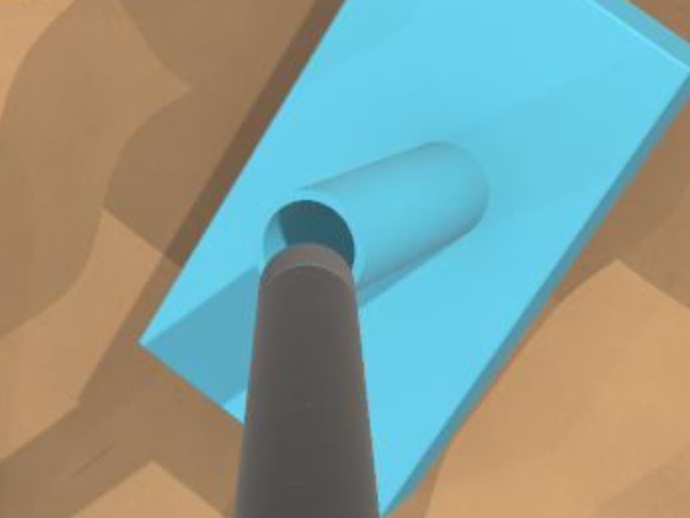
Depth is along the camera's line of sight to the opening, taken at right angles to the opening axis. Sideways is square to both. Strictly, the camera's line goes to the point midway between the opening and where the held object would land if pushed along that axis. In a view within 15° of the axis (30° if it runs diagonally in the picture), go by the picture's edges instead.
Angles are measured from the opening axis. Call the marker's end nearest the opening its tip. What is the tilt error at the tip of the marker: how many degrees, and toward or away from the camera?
19° away from the camera

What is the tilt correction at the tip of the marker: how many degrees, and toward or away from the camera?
19° toward the camera

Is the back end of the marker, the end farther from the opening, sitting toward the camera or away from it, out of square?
Toward the camera

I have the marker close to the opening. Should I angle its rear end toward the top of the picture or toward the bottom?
Top

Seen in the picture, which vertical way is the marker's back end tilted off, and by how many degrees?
Down, 11°

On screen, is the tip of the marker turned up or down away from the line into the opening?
up

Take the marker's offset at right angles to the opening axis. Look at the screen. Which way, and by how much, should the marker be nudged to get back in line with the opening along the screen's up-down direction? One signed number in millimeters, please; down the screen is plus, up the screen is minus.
-4.6 mm

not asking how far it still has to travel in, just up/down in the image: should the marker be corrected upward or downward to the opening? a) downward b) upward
b
